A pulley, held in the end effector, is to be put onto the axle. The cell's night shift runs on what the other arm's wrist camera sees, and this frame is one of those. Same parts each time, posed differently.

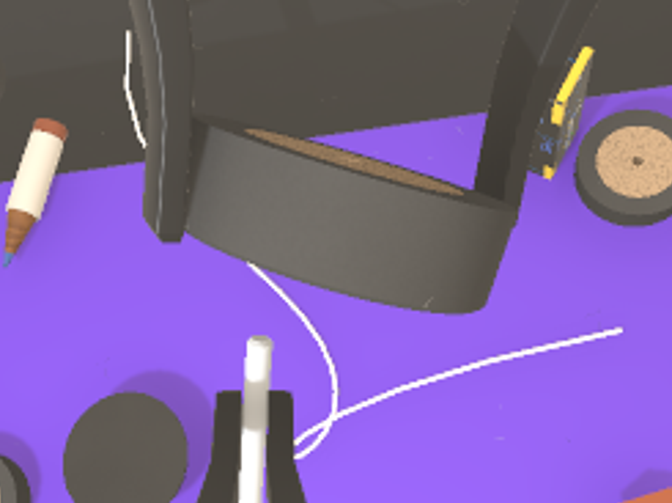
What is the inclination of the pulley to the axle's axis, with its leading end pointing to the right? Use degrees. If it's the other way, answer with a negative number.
-12

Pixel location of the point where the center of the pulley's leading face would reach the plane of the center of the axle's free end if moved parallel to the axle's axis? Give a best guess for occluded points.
[317, 338]

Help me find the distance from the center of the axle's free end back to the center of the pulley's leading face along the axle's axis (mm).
15

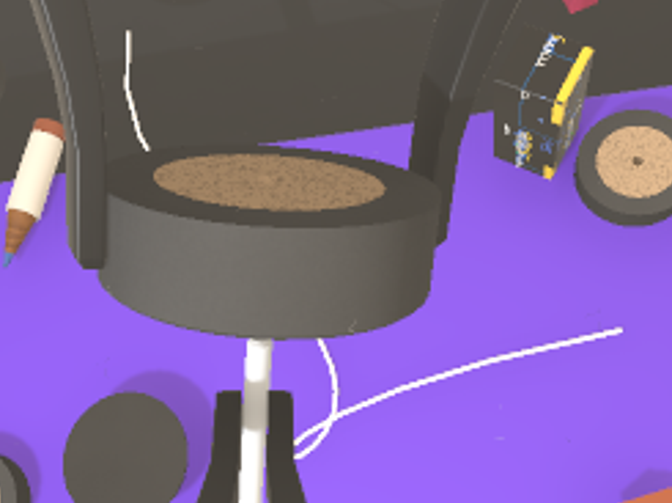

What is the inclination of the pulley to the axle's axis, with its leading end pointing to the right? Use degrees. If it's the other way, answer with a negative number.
0

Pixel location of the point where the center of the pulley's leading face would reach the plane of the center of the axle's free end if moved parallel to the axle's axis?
[259, 338]

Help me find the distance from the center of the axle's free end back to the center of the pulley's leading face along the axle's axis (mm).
11

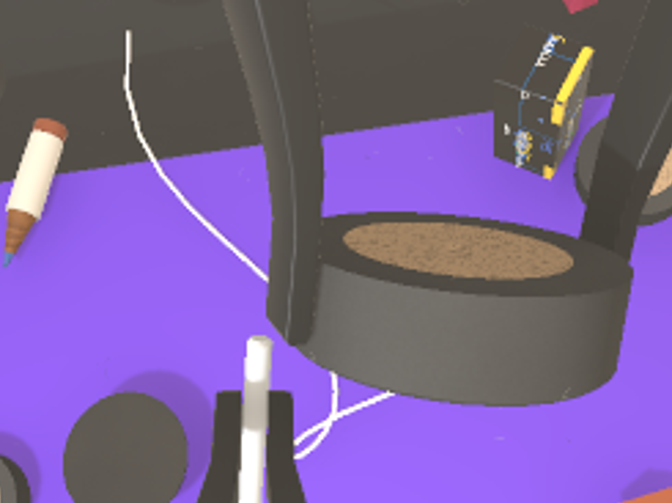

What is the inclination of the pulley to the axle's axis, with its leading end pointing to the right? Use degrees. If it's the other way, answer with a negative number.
1

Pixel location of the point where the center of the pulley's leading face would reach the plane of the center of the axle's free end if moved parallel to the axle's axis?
[443, 352]

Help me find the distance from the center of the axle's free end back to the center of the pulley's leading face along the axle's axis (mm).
2

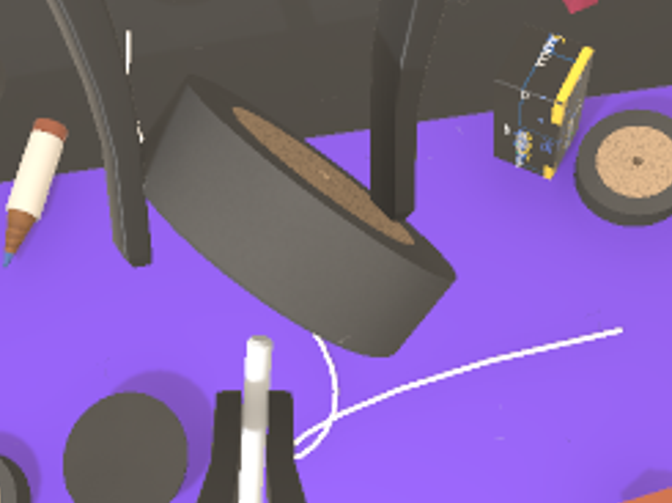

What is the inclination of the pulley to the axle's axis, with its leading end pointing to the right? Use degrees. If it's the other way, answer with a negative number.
-32

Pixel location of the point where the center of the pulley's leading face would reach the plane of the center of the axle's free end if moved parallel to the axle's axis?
[260, 331]

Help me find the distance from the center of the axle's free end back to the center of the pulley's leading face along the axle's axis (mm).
14

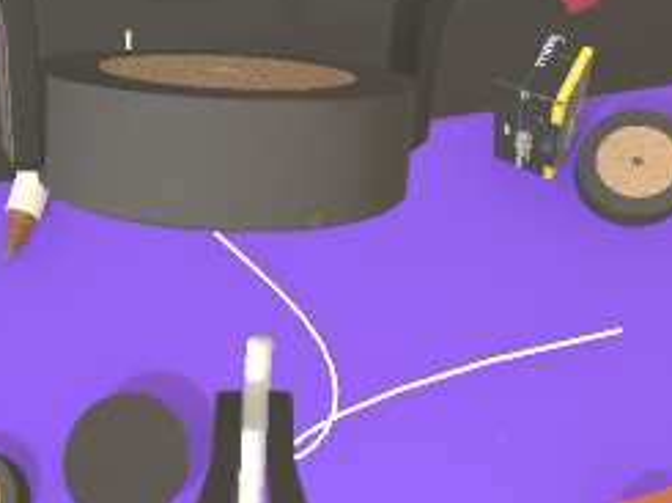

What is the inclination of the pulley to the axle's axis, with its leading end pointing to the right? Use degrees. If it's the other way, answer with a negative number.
1

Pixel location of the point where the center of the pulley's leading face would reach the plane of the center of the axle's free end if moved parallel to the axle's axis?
[216, 355]

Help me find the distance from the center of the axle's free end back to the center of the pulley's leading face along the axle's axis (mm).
29

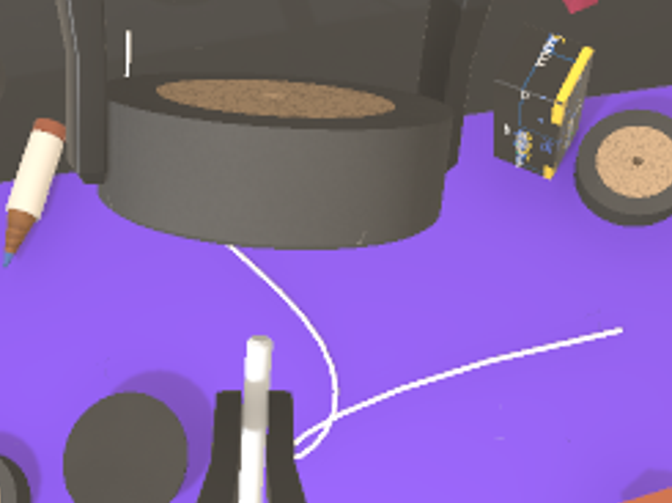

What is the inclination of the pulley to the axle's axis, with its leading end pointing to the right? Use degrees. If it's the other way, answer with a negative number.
0

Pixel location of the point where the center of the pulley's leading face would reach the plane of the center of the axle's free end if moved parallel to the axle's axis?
[260, 338]

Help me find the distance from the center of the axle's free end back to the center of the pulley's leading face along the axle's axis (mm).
24

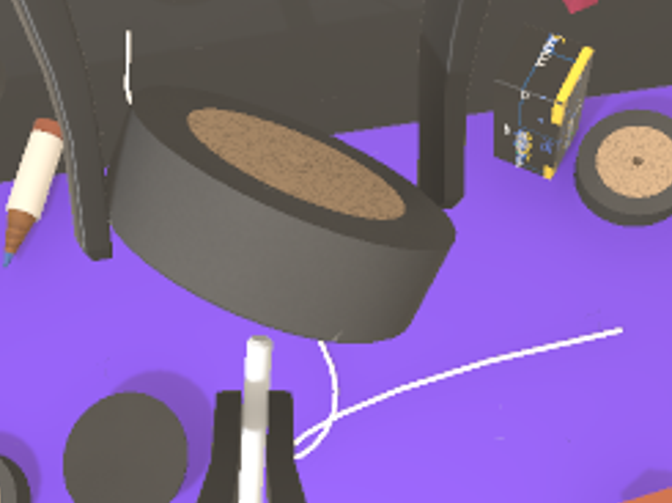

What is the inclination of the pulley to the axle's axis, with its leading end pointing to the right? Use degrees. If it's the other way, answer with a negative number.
-19

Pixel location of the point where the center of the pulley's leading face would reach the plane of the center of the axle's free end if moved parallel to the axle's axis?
[253, 338]

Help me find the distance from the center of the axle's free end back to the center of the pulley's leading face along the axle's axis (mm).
16

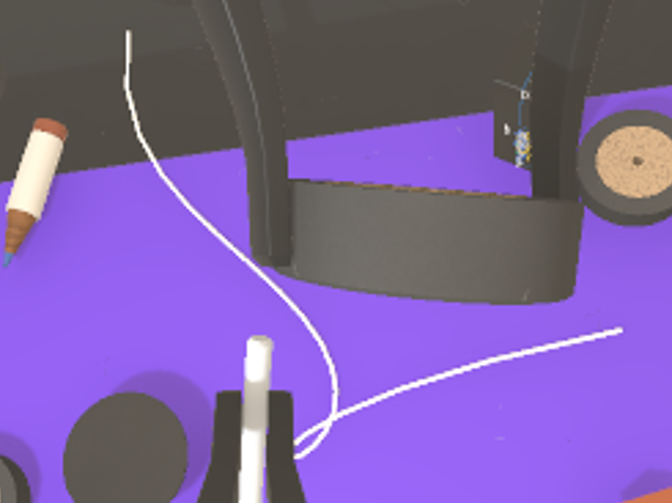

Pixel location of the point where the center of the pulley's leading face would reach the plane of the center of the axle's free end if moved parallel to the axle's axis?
[413, 317]

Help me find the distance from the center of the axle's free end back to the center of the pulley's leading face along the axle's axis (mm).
7
